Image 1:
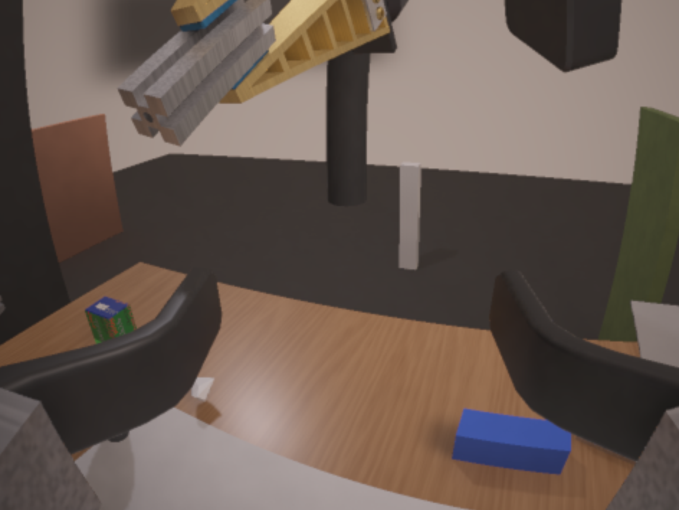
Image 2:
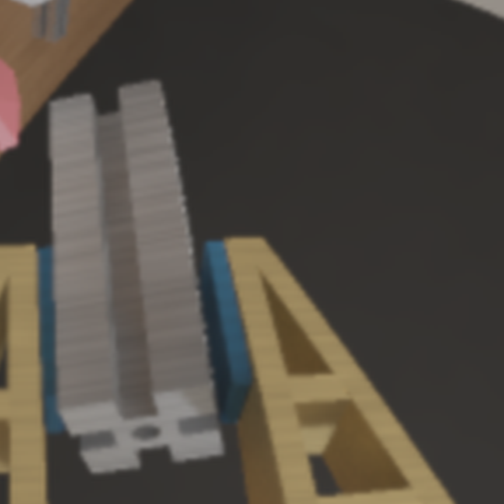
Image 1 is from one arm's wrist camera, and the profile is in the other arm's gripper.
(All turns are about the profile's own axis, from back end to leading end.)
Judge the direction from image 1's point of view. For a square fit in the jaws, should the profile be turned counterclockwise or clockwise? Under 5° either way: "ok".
Counterclockwise

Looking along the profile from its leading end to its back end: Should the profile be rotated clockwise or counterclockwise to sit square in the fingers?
Counterclockwise

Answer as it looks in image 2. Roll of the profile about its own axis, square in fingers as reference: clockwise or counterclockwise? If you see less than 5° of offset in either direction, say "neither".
Counterclockwise
